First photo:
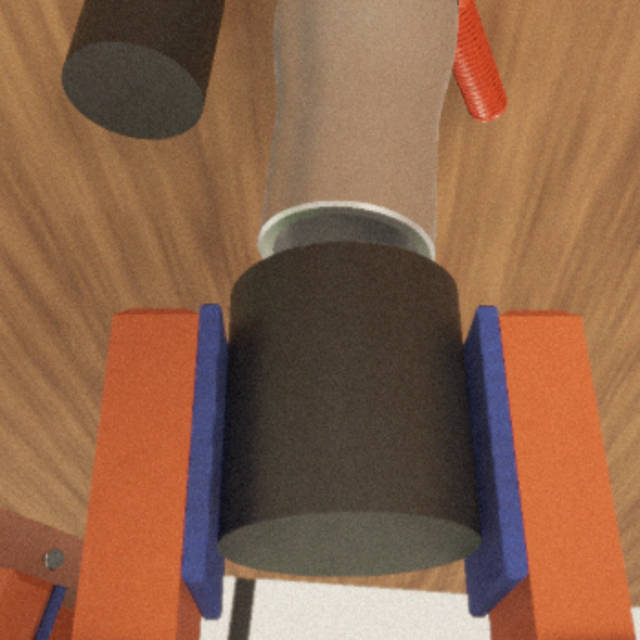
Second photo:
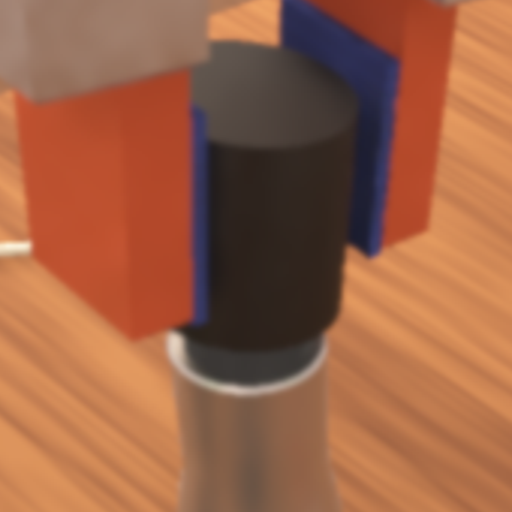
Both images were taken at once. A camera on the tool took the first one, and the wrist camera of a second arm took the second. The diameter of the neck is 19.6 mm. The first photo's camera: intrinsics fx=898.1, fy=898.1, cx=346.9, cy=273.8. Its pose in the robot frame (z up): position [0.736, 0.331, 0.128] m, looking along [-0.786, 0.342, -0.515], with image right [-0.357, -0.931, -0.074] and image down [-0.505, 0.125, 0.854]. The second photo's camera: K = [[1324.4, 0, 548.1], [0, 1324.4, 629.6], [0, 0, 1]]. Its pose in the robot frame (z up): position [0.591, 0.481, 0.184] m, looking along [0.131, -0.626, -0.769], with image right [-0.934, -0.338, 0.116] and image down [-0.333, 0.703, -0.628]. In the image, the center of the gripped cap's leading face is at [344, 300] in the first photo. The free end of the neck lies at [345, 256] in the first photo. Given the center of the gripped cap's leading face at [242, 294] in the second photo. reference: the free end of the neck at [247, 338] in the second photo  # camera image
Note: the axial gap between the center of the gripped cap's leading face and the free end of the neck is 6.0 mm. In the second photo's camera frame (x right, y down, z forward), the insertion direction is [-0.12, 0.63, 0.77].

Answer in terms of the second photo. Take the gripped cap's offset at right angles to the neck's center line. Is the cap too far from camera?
Yes
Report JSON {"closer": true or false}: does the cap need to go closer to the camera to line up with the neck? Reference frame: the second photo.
{"closer": true}
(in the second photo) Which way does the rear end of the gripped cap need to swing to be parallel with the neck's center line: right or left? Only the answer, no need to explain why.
left
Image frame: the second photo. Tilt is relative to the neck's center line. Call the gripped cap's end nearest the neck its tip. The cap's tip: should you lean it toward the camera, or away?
away
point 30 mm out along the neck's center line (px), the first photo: [321, 529]
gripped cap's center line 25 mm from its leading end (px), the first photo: [349, 539]
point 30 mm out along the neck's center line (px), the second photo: [231, 115]
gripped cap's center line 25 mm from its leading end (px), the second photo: [247, 97]
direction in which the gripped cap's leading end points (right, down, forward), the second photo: [-0.18, 0.67, 0.72]
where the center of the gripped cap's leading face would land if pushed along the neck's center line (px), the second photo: [245, 334]
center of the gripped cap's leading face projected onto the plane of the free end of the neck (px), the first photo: [348, 252]
